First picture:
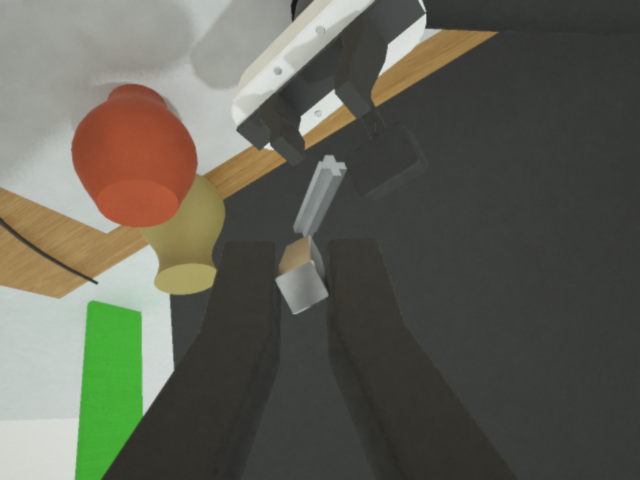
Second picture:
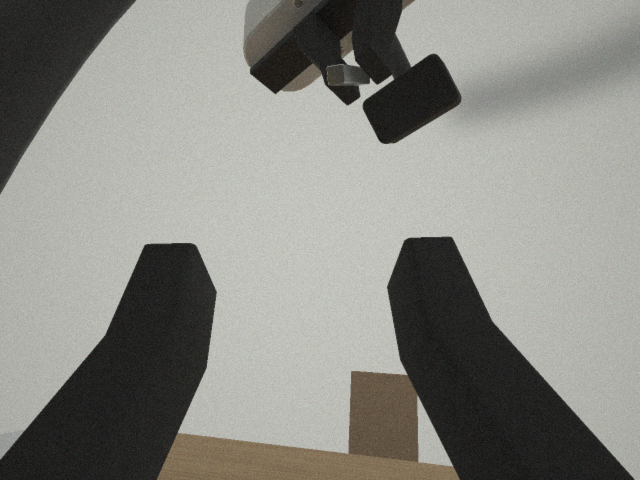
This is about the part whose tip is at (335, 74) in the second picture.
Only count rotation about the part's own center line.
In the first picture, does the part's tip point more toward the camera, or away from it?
away

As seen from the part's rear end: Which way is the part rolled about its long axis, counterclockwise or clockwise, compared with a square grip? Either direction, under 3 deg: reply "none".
counterclockwise

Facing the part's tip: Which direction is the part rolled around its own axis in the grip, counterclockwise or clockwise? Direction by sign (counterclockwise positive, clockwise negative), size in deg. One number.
-26

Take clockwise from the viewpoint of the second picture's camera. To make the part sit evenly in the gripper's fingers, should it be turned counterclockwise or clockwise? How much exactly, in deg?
counterclockwise, 26 deg
